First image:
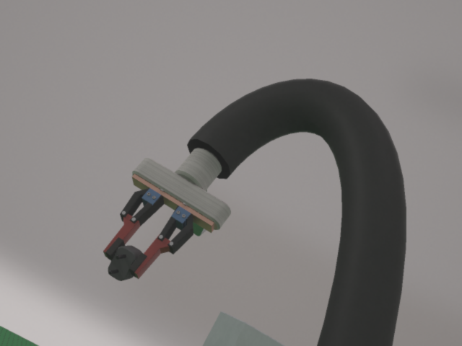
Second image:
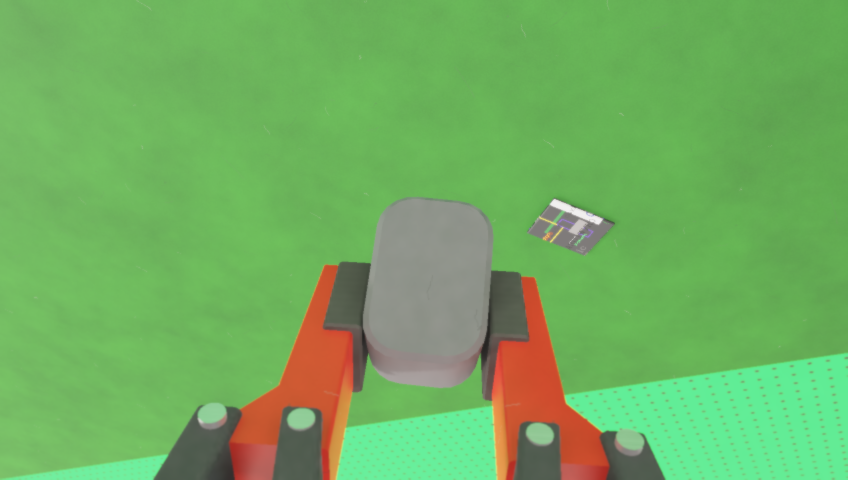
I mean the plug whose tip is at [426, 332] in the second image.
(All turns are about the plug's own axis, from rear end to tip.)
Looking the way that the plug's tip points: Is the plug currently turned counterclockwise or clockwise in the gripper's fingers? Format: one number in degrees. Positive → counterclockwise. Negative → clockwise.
-3

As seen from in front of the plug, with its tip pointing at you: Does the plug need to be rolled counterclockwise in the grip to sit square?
No

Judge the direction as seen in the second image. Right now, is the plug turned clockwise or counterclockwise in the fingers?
Clockwise
